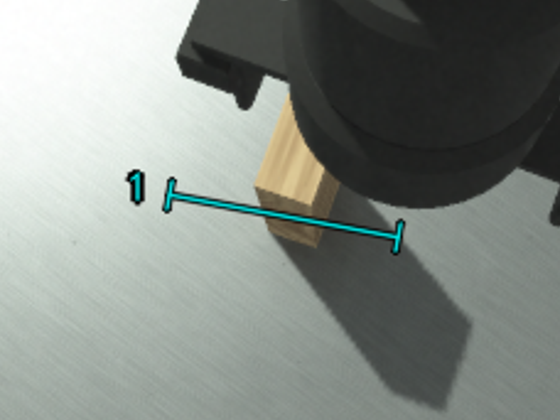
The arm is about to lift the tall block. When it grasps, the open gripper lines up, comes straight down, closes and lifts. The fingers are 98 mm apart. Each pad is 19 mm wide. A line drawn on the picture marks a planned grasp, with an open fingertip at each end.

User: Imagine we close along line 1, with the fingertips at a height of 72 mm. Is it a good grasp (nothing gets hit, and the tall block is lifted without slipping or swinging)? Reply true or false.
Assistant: true
